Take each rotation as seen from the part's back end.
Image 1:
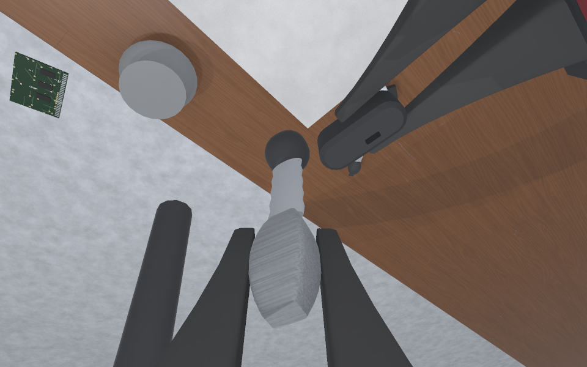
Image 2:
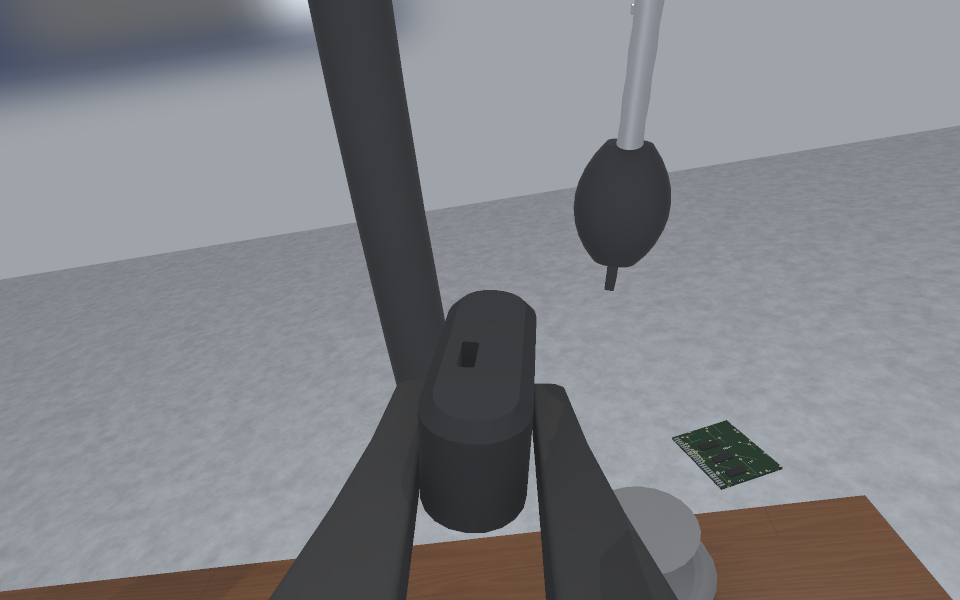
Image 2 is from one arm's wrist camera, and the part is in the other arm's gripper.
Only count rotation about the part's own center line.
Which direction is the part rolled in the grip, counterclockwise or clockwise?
counterclockwise
